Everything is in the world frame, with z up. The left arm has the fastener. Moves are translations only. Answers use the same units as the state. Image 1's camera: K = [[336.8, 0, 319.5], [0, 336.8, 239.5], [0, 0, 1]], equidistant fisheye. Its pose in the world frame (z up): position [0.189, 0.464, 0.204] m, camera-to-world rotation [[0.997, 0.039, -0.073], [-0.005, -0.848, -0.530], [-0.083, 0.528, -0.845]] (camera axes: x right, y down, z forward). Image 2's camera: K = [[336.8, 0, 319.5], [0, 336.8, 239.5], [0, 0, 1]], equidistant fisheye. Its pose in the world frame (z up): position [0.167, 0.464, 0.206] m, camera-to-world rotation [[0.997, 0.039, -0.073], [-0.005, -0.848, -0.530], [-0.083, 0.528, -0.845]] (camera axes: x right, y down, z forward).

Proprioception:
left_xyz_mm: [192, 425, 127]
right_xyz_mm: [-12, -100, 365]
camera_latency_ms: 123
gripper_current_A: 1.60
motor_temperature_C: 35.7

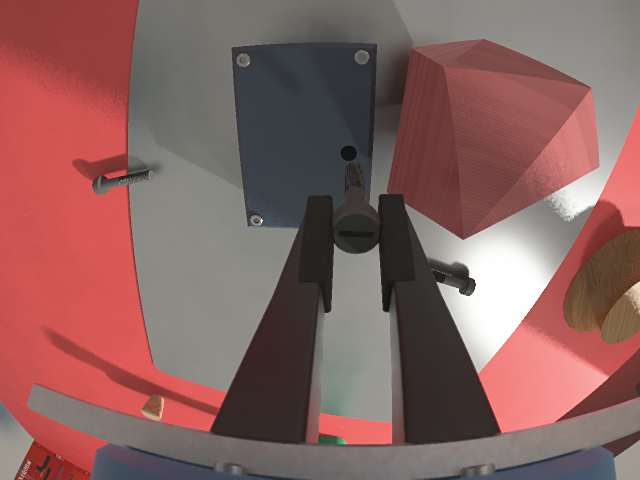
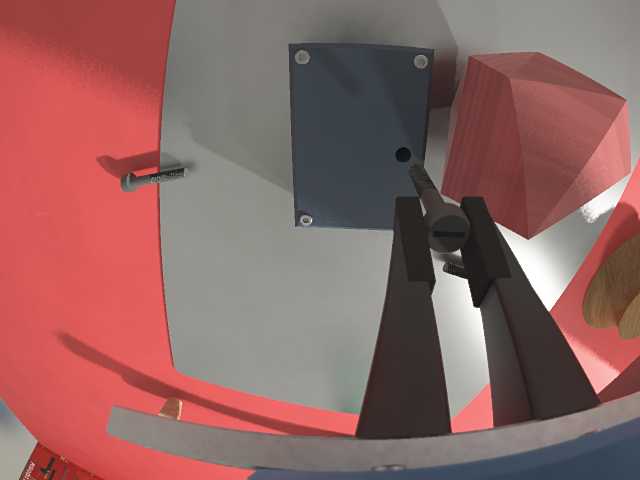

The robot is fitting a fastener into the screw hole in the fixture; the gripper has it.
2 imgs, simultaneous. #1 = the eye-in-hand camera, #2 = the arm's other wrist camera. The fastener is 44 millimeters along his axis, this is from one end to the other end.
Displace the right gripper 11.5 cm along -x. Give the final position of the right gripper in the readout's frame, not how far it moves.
[-127, -100, 365]

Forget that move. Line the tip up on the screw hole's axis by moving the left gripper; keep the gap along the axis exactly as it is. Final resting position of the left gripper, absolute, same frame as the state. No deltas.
[190, 425, 127]
